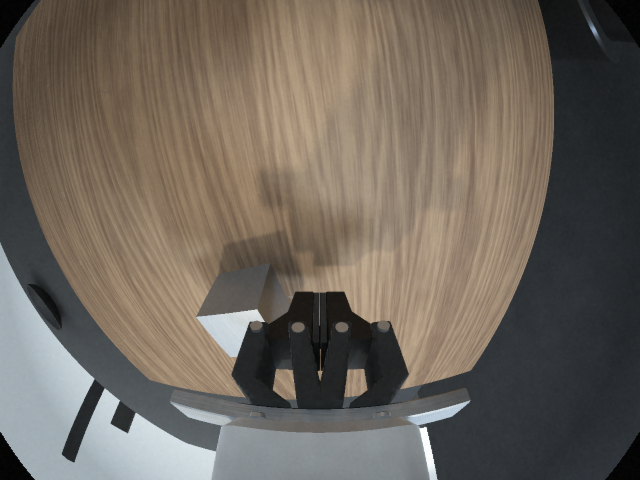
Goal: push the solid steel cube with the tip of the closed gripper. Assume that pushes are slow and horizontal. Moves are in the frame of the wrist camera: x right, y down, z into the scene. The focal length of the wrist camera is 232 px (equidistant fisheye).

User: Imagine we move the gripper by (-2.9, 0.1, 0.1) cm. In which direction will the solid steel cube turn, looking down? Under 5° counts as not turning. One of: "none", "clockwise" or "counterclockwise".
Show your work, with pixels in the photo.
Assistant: The push goes from (319, 309) to (258, 309).
In the photo, it goes mostly left.
The center of mass is at (248, 312). Projected to the push's height, it's at (244, 326).
The push's line passes above the center of mass.
Pushing left, above the center of mass, turns it counterclockwise.
Answer: counterclockwise
